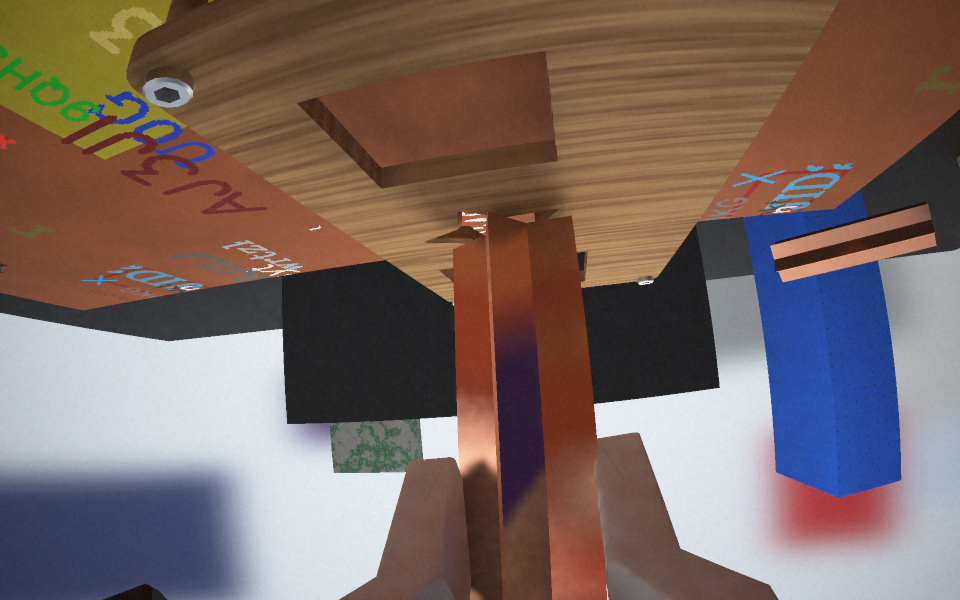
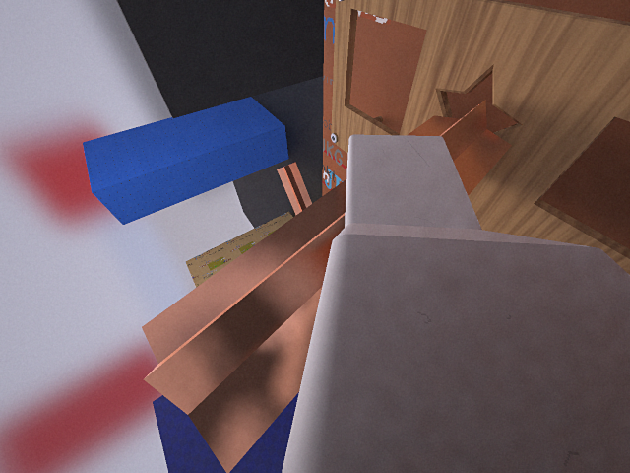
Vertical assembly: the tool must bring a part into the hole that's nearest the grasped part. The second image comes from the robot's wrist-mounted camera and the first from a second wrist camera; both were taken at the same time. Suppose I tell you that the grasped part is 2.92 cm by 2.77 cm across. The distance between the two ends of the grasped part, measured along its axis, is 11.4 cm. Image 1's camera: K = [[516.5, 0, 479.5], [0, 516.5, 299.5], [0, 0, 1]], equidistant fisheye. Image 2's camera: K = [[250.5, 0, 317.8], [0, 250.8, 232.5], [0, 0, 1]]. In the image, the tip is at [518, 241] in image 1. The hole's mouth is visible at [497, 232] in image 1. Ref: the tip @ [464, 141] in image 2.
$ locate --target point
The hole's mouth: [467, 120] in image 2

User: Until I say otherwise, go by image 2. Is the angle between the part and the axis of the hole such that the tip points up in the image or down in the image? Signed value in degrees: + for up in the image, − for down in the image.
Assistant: 9
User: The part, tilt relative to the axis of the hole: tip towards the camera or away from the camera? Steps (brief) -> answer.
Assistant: Tip at [464, 141]
50 mm back along its center line: [390, 208]
If it were straight, that would be at [365, 192]
The difference has a component of 13.1 px towards the camera
At about 1.99 px/mm, that's 13.1 / 1.99 = 6.6 mm
Its back end leans asin(6.6 / 50) = 8° that way, so its tip points away from the camera
Answer: Away
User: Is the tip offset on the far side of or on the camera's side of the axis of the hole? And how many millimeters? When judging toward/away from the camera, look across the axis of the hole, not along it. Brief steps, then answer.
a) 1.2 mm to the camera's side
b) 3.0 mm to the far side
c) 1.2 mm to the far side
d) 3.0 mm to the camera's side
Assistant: Image 2: tip at [464, 141], hole at [467, 120]
Image 1: tip at [518, 241], hole at [497, 232]
Let g be the gap along the axis, d the offset away from image 2's camera, and s the offset downward in image 2
s ≈ 6.6 mm
In image 2 it looks 3.1 mm out along the axis: 0.55 g + 0.83 d - 0.04 s = 3.1
In image 1 it looks 2.6 mm out along the axis: 0.95 g + 0.16 d - 0.25 s = 2.6
Solving: g = 4.3 mm, d = 1.2 mm
Answer: c
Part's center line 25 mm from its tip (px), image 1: [526, 347]
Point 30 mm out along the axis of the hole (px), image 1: [509, 357]
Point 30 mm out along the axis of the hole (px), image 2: [413, 145]
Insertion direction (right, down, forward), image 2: [0.82, -0.45, 0.35]
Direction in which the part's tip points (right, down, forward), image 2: [0.70, -0.56, 0.45]
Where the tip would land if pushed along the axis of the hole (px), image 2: [471, 137]
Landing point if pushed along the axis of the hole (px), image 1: [516, 223]
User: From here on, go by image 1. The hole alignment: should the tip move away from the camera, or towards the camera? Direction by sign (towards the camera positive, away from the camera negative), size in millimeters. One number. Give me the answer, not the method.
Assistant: -4.8
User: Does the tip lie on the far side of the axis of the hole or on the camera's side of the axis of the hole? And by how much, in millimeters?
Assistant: 4.8 mm to the camera's side
